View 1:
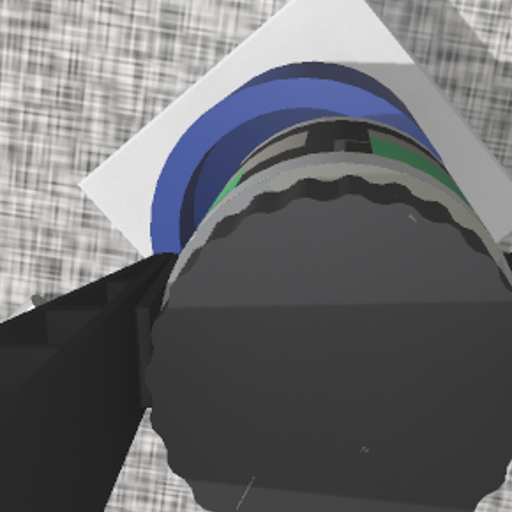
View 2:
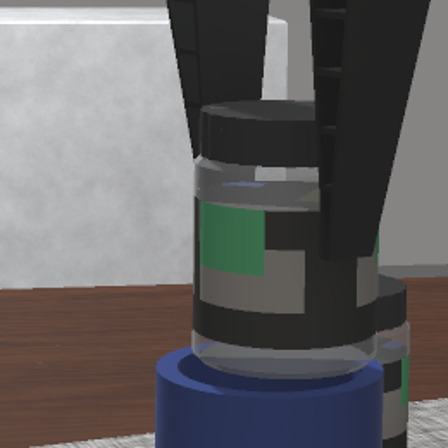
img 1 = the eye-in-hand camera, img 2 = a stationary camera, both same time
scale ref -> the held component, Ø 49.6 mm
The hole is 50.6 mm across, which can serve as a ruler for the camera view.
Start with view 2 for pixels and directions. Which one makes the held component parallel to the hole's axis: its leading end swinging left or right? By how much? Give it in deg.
0°
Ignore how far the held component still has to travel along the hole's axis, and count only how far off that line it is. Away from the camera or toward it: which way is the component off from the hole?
toward
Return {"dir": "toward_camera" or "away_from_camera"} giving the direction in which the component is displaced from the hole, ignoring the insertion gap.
{"dir": "toward_camera"}
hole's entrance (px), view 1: [304, 233]
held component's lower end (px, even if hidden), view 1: [341, 241]
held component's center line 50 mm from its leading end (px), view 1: [341, 334]
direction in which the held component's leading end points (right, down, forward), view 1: [0.00, -0.21, 0.98]
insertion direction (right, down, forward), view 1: [0.00, -0.21, 0.98]
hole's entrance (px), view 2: [269, 366]
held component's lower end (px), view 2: [284, 356]
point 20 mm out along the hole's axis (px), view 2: [270, 294]
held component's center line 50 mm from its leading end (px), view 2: [286, 173]
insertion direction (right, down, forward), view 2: [-0.01, 1.00, 0.08]
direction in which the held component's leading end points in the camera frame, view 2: [-0.01, 1.00, 0.08]
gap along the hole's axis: 4.4 mm
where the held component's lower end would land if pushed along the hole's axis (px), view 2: [283, 373]
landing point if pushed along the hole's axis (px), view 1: [341, 235]
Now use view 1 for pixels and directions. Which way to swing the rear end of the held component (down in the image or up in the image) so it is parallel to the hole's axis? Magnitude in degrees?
0°
